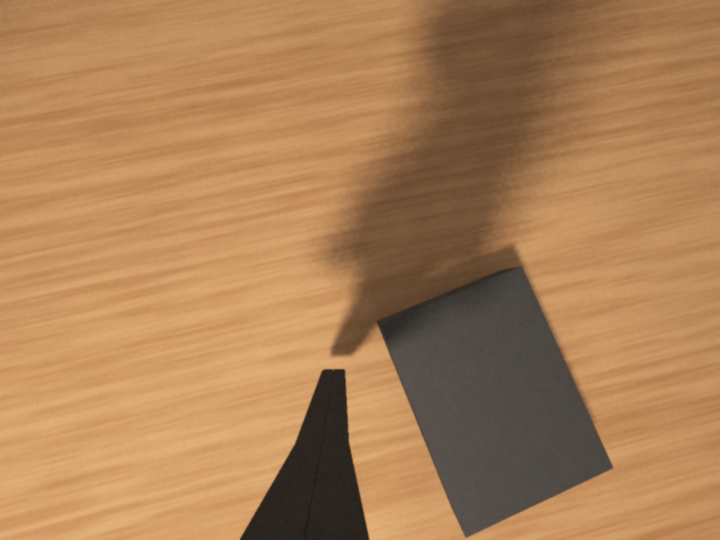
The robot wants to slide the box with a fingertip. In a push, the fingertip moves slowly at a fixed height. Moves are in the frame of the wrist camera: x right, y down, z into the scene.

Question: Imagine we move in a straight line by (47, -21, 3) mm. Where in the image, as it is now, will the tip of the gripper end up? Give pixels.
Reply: (420, 331)

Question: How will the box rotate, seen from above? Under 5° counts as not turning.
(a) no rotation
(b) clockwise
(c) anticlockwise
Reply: b
